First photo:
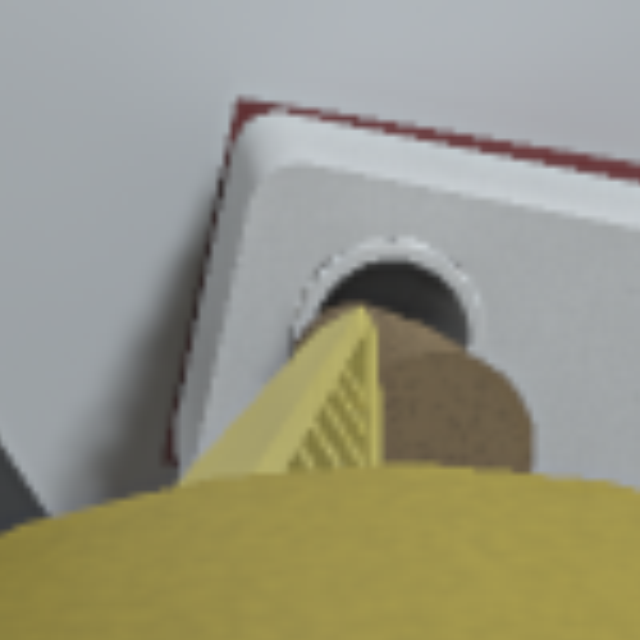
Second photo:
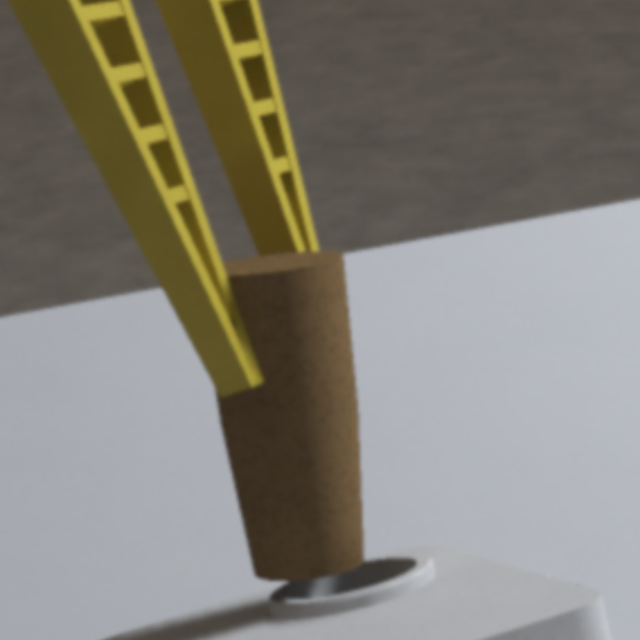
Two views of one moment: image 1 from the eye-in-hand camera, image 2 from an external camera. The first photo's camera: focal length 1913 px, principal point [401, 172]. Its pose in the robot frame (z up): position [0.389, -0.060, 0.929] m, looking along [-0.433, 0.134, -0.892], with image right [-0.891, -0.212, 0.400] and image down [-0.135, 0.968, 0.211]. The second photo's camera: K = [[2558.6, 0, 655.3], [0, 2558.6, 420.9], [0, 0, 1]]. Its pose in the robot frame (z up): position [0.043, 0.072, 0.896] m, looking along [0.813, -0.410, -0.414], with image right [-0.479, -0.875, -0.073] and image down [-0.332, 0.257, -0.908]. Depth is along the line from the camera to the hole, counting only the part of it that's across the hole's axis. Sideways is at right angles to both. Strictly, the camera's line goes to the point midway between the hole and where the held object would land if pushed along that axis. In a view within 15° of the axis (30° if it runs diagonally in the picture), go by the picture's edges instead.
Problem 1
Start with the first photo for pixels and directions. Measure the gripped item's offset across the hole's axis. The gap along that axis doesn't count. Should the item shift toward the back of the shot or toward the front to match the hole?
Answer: Toward the front
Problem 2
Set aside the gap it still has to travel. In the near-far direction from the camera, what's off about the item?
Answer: It's too far from the camera.
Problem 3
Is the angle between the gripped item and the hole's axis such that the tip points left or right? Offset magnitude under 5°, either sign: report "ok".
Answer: left
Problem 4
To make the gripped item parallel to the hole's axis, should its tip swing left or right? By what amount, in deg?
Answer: right, 6.3°
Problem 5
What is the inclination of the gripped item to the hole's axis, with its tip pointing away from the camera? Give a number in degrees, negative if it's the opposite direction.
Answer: 1.4
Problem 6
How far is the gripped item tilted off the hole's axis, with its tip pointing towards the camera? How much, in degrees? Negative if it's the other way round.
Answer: -1.4
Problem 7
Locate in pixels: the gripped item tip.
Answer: [352, 367]
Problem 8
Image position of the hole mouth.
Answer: [390, 337]
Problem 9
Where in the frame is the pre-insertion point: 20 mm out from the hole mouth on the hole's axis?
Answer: [417, 390]
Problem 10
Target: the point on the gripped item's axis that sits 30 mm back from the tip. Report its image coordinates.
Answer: [418, 434]
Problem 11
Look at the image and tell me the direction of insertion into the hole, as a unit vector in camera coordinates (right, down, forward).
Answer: [-0.13, -0.16, 0.98]
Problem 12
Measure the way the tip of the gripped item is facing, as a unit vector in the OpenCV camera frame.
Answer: [-0.22, -0.10, 0.97]
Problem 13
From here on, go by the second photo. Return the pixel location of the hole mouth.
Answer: [349, 578]
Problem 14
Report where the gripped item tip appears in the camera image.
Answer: [309, 566]
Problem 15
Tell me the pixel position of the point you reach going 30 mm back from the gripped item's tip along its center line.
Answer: [277, 320]
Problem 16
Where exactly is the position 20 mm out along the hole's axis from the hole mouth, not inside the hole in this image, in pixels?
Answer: [310, 415]
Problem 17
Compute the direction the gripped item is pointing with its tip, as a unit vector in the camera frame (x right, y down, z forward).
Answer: [0.10, 0.98, 0.20]
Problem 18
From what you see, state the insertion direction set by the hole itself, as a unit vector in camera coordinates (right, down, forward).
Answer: [0.21, 0.96, 0.16]
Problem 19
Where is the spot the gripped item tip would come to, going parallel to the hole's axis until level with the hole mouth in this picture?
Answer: [313, 582]
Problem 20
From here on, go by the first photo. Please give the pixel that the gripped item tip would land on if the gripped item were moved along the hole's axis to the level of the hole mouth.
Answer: [350, 362]
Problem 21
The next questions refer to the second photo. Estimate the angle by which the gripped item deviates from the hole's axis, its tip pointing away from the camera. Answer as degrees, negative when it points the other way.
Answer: 2.8
